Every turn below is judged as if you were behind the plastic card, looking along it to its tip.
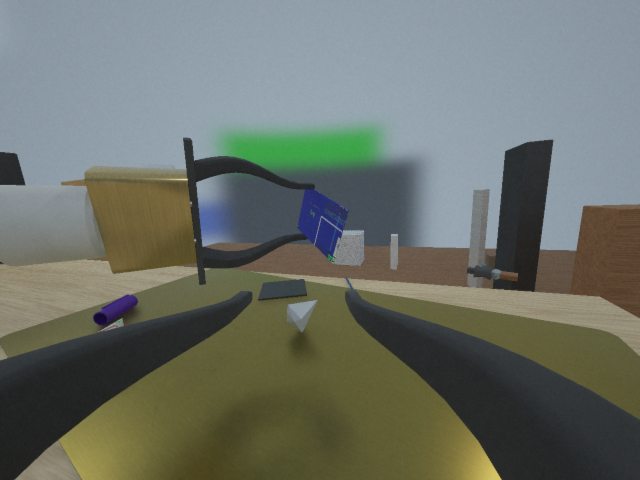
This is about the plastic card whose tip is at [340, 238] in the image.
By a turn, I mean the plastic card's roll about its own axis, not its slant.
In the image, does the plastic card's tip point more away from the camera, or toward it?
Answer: Toward
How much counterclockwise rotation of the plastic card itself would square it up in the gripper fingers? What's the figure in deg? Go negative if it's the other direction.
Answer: -6
